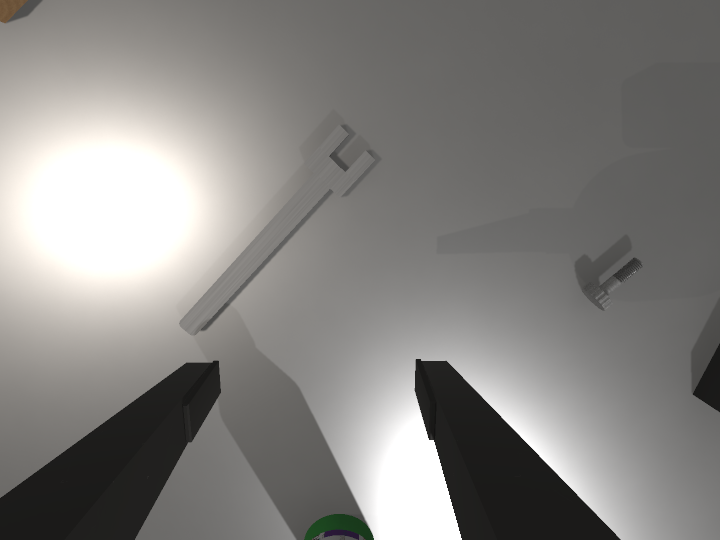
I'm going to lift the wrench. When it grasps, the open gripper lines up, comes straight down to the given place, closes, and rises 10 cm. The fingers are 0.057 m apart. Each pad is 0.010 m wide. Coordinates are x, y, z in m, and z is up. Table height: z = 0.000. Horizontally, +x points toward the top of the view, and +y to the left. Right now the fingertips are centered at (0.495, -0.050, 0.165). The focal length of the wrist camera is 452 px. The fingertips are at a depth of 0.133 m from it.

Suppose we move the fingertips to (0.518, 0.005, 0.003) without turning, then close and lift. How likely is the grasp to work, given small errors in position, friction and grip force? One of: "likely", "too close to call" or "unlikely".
unlikely
